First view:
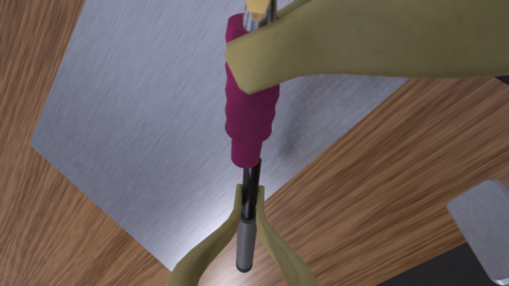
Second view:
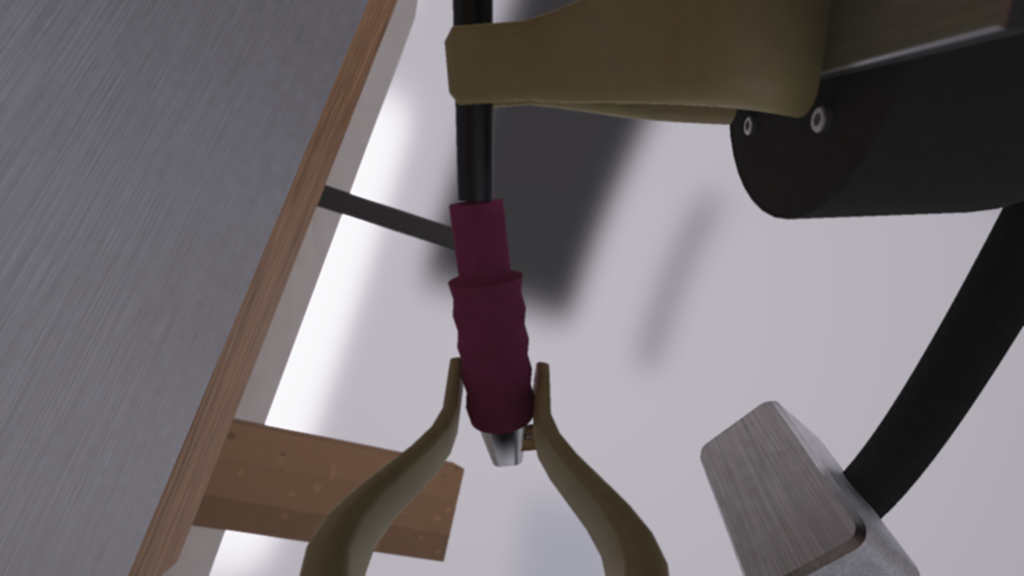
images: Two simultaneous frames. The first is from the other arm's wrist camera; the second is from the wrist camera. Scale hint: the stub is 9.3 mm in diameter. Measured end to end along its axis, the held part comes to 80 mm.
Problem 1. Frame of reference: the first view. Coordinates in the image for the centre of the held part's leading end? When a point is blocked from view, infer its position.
(245, 157)
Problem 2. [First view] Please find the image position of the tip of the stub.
(252, 160)
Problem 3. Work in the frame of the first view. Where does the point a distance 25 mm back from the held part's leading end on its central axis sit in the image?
(249, 120)
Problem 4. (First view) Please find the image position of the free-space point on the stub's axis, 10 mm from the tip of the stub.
(253, 145)
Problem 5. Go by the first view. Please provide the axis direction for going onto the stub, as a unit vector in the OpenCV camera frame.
[-0.06, 0.77, 0.64]
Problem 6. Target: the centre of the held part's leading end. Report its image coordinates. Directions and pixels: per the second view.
(476, 201)
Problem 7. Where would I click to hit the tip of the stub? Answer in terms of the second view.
(475, 199)
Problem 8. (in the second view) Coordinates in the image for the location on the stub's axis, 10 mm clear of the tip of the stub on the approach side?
(476, 237)
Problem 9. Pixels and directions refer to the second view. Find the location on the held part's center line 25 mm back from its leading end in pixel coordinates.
(486, 290)
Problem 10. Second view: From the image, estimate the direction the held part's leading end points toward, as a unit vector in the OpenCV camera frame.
[-0.10, -0.96, -0.25]
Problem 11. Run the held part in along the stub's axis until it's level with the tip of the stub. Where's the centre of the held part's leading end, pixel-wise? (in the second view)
(475, 197)
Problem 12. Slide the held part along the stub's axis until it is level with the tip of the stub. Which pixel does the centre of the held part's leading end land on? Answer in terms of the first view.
(245, 158)
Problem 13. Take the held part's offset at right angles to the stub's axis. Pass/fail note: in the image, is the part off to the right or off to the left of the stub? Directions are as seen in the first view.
Off to the left
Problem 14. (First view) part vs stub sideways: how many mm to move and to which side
3.9 mm, right
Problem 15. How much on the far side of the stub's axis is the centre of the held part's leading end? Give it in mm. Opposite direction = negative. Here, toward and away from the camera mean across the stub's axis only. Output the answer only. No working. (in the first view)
0.6
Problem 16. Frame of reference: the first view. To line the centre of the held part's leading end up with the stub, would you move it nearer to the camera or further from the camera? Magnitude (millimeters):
nearer, 0.6 mm
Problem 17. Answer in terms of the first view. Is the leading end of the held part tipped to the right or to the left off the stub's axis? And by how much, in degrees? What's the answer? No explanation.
left, 2°
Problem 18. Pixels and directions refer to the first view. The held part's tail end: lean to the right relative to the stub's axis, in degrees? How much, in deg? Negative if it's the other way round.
2
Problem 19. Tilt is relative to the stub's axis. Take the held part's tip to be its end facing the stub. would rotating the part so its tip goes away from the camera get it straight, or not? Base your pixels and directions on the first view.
no
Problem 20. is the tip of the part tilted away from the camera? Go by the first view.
yes
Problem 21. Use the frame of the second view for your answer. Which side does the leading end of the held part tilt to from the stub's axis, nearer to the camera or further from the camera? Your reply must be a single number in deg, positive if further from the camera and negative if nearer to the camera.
3
